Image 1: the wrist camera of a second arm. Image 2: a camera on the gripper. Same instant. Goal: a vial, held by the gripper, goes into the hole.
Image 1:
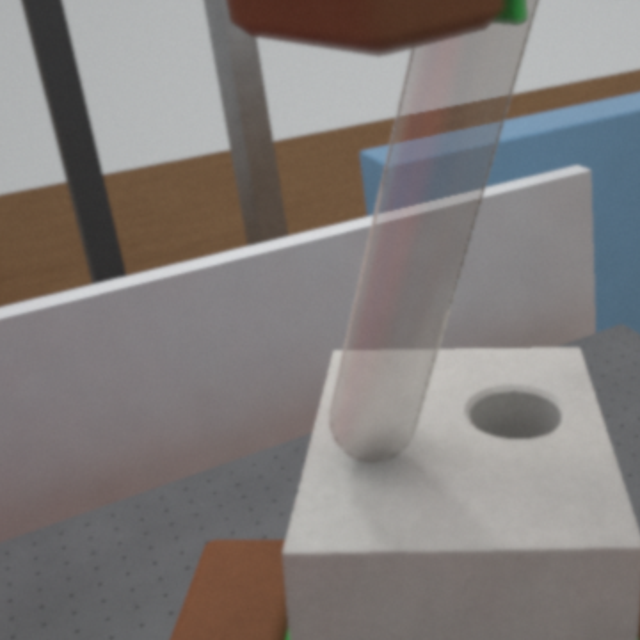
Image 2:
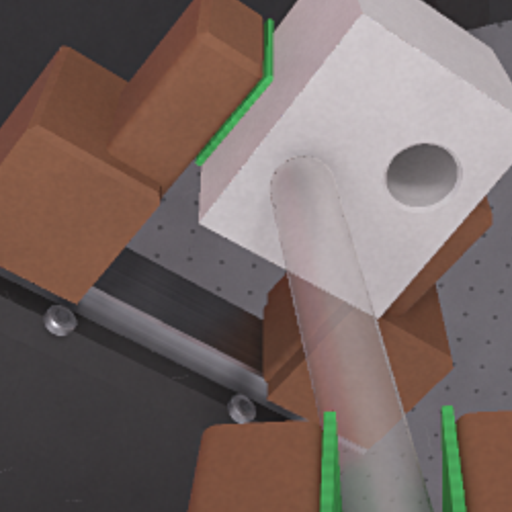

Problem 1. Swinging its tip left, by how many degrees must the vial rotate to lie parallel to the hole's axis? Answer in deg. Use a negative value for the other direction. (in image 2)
-4
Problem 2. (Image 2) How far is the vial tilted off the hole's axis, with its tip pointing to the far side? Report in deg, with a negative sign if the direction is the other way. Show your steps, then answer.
Tip at (296, 166)
30 mm back along its center line: (346, 358)
If it were straight, that would be at (314, 312)
The difference has a component of 59.8 px to the far side
At about 7.52 px/mm, that's 59.8 / 7.52 = 8.0 mm
Its tail end leans asin(8.0 / 30) = 15° that way, so its tip points to the near side
=> -15
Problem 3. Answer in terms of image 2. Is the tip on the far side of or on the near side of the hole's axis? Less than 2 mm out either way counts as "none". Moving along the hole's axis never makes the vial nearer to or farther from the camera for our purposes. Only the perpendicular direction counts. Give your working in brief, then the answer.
Image 2: tip at (296, 166), hole at (422, 178)
Image 1: tip at (365, 449), hole at (515, 410)
Let g be the gap along the axis, d the offset away from image 2's camera, and s the offset to the right in image 2
s ≈ -15.9 mm
In image 2 it looks -6.7 mm out along the axis: 0.54 g + 0.84 d + 0.09 s = -6.7
In image 1 it looks -4.3 mm out along the axis: 0.85 g - 0.31 d + 0.42 s = -4.3
Solving: g = 0.4 mm, d = -6.5 mm
=> near side
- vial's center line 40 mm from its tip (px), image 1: (463, 65)
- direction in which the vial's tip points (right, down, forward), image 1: [-0.24, 0.87, 0.44]
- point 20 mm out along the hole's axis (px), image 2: (452, 266)
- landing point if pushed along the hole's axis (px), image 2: (296, 164)
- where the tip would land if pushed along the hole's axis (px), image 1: (365, 453)
